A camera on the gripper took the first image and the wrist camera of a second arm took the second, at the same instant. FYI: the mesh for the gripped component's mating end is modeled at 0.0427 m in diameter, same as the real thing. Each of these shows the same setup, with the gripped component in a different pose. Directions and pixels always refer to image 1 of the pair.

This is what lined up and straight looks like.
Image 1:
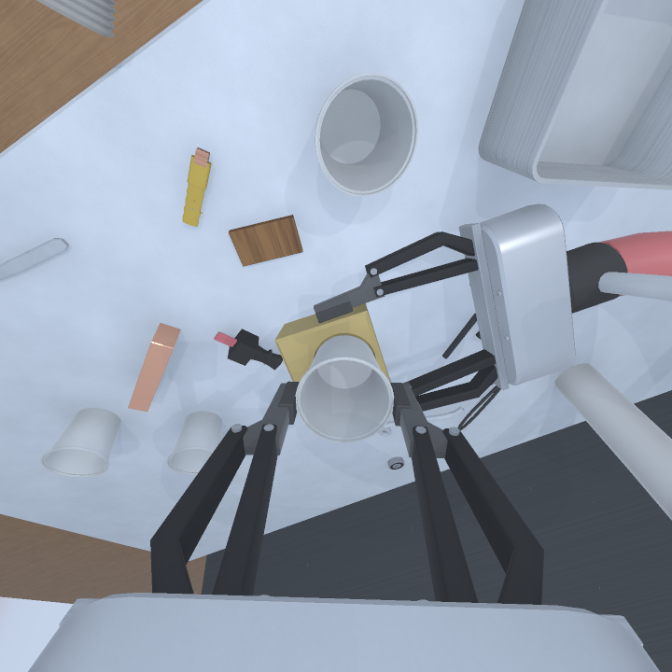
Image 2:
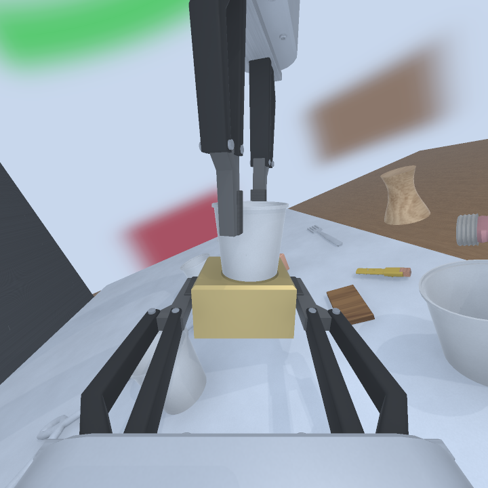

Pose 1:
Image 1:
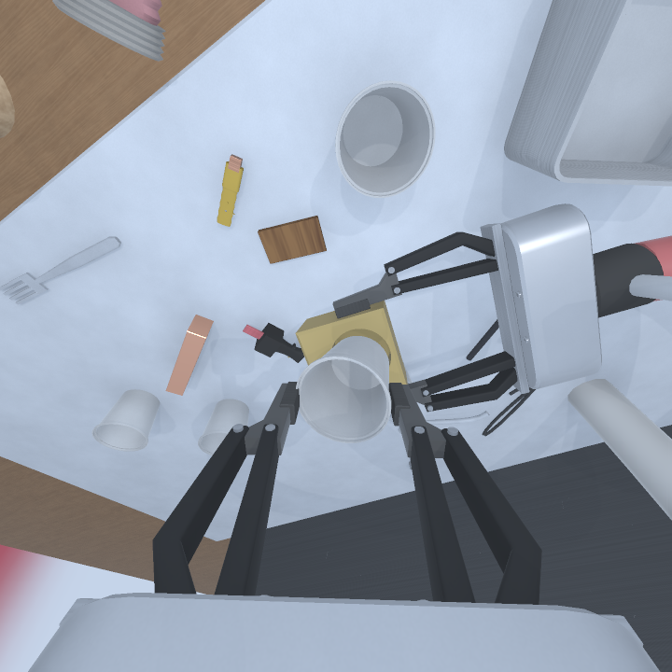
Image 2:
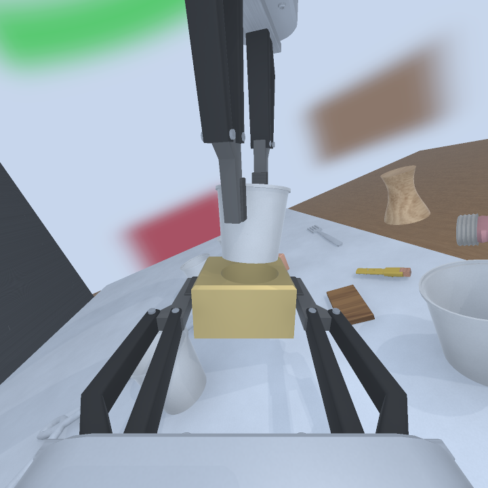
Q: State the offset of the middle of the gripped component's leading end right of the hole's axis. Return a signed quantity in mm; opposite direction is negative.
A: -0.1
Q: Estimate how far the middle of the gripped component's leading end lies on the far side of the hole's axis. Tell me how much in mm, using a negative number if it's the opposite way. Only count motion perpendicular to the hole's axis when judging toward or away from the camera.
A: -0.1
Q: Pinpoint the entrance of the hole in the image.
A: (360, 357)

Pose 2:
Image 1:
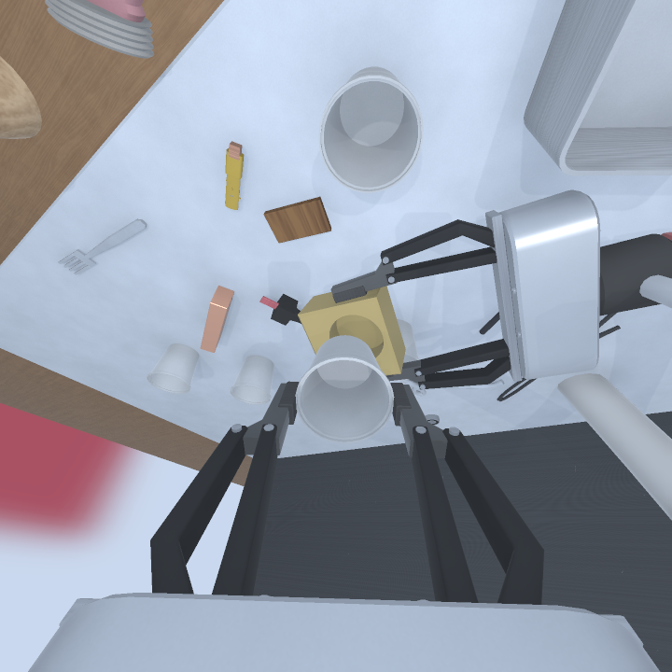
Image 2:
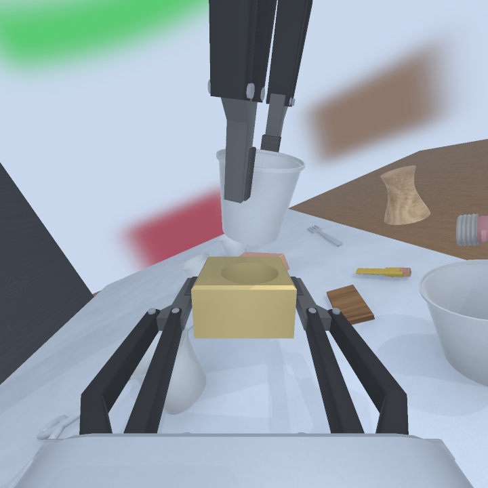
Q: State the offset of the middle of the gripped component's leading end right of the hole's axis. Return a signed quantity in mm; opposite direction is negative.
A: -0.4
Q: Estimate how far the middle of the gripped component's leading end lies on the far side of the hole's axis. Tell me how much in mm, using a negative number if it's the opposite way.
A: -0.8
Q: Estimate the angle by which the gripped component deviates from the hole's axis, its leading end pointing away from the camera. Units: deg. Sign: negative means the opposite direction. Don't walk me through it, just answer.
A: 16
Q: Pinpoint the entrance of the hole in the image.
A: (355, 339)

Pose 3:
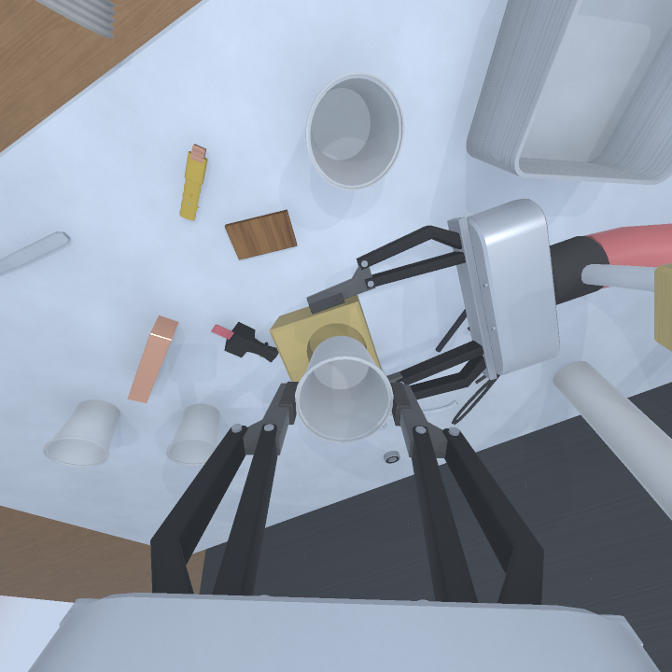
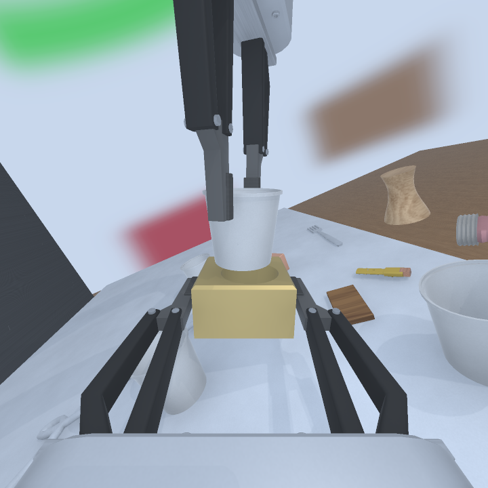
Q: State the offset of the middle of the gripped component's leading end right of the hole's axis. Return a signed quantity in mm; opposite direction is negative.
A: 3.2
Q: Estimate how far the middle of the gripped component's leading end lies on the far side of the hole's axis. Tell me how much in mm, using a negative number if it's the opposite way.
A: 4.4
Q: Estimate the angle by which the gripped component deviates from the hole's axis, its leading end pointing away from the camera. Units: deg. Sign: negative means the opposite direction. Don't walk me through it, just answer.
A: 1
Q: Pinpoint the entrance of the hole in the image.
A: (336, 352)

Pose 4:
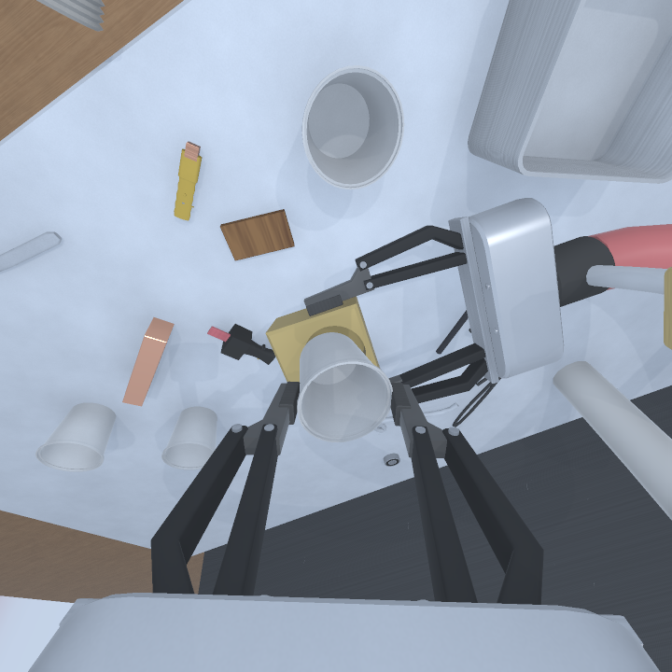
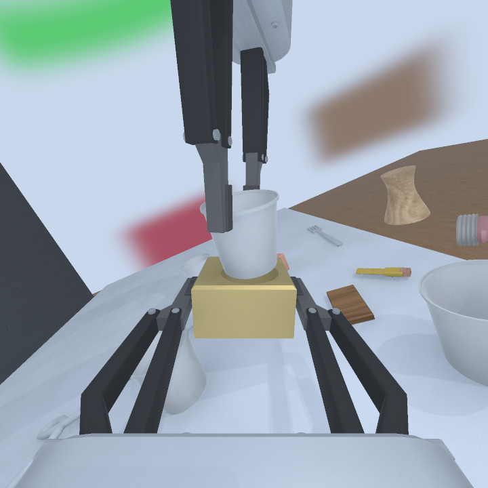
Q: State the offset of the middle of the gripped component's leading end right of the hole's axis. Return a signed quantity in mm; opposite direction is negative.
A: -3.6
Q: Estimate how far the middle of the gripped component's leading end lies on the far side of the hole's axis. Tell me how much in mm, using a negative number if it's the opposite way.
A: 1.3
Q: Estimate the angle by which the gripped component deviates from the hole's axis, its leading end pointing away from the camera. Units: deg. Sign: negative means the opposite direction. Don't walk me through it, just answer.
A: -4
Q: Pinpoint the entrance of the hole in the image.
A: (335, 355)
